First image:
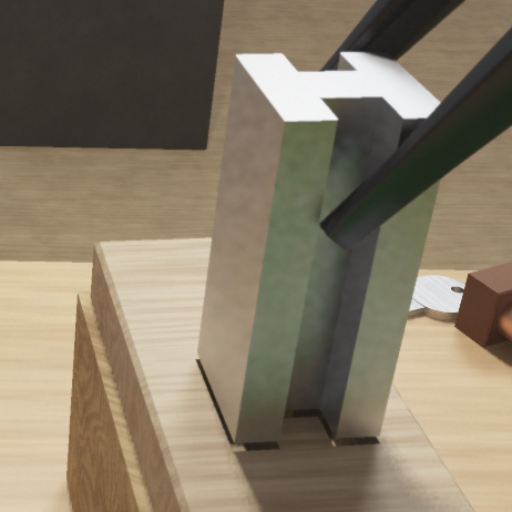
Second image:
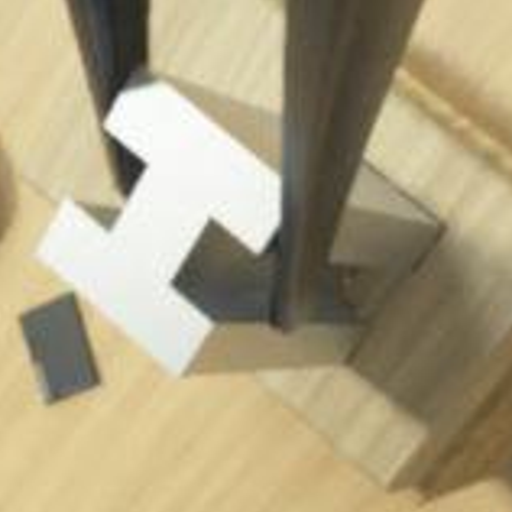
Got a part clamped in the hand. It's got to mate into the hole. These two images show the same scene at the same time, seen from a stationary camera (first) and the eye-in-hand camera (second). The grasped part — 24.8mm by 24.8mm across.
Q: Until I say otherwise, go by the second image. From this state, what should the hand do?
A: It's lined up and straight, so guide it straight in.
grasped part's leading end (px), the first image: (283, 392)
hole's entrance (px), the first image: (283, 399)
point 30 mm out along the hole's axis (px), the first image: (308, 253)
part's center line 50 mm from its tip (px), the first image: (330, 134)
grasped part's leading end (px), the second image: (331, 249)
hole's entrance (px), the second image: (335, 249)
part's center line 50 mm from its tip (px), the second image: (190, 229)
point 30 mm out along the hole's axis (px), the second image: (258, 238)
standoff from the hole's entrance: 2 mm
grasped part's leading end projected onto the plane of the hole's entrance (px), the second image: (334, 250)
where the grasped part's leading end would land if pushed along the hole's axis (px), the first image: (282, 399)
